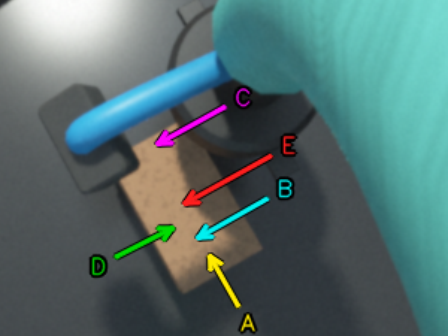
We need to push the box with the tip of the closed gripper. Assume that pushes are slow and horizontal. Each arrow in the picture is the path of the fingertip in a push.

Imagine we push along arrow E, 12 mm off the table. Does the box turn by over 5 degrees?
No.
